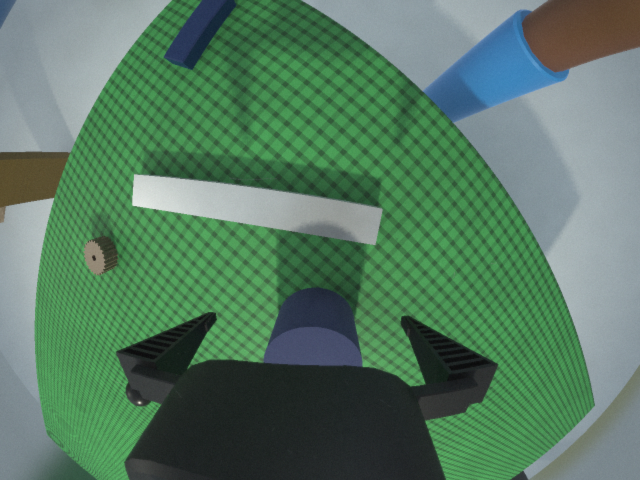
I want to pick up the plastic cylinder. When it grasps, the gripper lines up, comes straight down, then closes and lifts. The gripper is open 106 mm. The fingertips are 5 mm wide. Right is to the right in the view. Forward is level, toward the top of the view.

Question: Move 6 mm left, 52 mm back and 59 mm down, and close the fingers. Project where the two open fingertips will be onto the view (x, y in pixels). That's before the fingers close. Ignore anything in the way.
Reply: (244, 335) and (368, 338)

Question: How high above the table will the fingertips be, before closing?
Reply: 24 mm

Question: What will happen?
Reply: It's held firmly, and lifts cleanly.
